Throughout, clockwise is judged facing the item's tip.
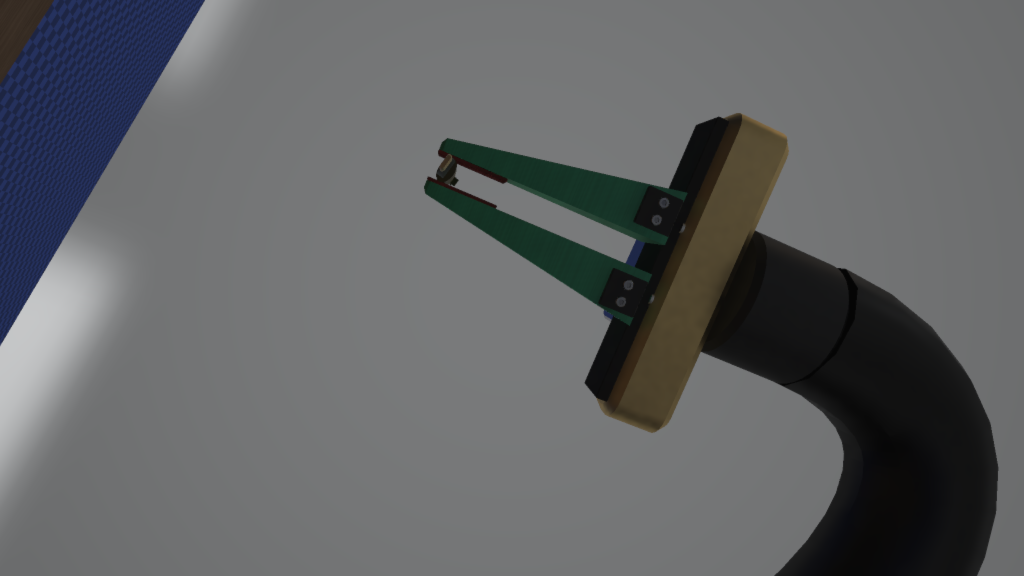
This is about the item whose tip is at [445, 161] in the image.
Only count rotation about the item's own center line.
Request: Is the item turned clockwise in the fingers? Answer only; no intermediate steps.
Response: yes
